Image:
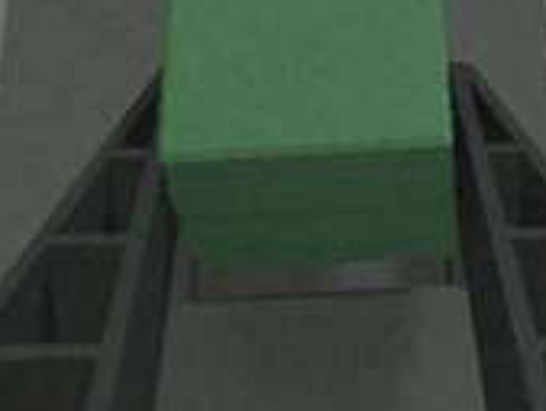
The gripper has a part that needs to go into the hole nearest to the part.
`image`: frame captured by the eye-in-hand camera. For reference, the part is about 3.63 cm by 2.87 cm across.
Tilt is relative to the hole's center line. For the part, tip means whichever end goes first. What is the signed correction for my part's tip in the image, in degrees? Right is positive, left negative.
-5°
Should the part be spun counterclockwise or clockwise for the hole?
Counterclockwise
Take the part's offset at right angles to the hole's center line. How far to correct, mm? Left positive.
1 mm
